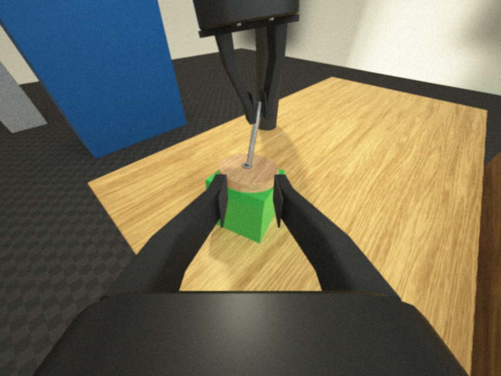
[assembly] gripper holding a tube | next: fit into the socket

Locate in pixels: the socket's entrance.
x=246, y=164

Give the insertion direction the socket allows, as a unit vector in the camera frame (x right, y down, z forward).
[-0.08, 0.81, 0.58]

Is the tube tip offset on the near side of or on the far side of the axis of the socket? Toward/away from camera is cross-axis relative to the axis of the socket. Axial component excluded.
near side

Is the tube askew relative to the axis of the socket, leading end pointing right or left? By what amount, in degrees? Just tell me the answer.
left, 4 degrees

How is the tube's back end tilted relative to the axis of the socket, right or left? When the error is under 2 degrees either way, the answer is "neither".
right

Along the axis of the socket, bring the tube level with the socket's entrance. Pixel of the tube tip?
x=248, y=168

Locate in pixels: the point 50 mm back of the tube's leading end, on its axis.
x=254, y=132

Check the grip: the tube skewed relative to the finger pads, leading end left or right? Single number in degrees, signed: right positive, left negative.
-20

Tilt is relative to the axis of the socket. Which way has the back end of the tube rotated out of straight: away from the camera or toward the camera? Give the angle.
Away from the camera, 11°

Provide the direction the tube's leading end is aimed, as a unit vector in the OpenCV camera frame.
[-0.17, 0.90, 0.41]

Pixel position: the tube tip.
x=249, y=164
